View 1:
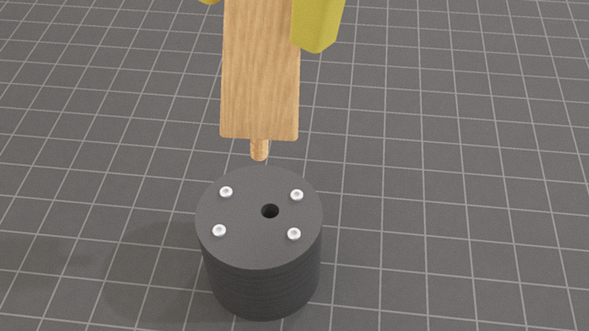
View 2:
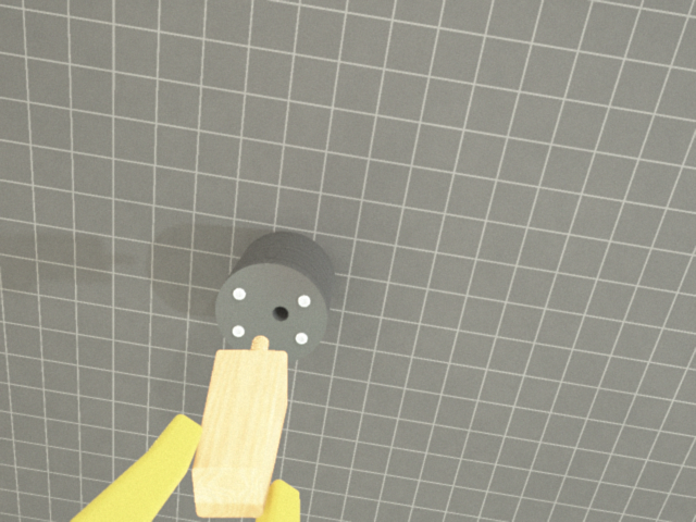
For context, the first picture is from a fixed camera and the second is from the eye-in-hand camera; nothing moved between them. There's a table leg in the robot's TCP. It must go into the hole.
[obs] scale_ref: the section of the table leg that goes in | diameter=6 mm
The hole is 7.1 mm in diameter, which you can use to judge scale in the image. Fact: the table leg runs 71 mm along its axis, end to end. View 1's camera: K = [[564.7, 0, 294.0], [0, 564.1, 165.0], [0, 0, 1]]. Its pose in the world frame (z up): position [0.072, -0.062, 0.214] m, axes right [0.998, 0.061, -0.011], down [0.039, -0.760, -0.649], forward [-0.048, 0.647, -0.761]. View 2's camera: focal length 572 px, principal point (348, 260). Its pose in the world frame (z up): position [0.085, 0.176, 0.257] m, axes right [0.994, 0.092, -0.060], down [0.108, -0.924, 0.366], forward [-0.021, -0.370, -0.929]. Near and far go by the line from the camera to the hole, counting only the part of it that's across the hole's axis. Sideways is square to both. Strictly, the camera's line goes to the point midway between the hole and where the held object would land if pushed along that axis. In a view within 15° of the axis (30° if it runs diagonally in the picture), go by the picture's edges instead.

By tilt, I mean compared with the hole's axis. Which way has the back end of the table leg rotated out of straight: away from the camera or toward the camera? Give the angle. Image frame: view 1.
Toward the camera, 4°
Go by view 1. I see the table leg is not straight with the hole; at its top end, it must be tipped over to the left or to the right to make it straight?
It must be tipped to the left.
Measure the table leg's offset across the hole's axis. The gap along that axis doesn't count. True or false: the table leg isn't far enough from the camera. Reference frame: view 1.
False
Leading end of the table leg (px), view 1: (258, 154)
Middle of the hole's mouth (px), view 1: (270, 210)
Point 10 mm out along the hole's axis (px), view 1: (268, 194)
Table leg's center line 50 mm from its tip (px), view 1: (262, 41)
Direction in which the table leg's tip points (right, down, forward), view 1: [-0.07, 0.60, 0.80]
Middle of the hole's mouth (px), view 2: (280, 313)
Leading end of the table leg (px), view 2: (260, 342)
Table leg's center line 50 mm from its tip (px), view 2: (240, 436)
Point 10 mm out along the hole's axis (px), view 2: (276, 324)
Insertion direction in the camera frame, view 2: [0.06, -0.37, 0.93]
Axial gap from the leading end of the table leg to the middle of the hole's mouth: 29.1 mm
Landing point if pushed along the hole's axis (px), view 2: (274, 308)
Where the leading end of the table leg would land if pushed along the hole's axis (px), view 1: (263, 205)
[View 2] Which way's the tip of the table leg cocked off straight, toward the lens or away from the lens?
Toward
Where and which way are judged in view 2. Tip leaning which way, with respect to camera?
Toward the camera.
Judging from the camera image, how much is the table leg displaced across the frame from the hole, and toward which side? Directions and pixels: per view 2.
3.3 mm toward the left
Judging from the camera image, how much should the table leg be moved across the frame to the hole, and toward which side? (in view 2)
3.3 mm toward the right
